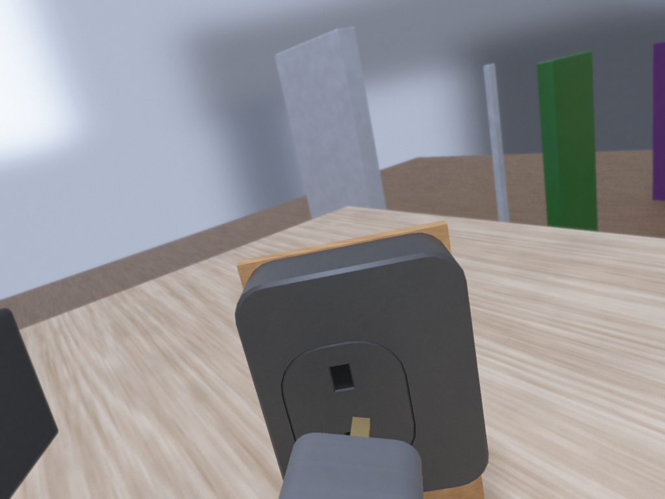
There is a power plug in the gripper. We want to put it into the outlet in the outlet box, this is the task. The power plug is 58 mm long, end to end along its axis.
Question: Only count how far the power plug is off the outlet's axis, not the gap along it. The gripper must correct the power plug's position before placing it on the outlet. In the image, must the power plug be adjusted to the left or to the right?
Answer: To the left
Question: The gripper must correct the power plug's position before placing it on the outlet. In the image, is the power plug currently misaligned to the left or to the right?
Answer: To the right
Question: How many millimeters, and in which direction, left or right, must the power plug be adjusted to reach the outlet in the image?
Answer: 1.9 mm, left
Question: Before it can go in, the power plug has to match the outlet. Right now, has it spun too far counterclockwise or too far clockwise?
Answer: clockwise
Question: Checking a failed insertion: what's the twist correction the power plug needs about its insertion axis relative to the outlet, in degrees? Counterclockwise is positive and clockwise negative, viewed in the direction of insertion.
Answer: 12°
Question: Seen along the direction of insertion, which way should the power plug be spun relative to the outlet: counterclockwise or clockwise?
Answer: It should be spun counterclockwise.
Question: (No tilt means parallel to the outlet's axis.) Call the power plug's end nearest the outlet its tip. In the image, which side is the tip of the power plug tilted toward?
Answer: Right
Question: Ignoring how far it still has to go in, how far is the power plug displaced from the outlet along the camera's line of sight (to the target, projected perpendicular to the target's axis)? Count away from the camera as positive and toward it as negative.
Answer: +0.6 mm
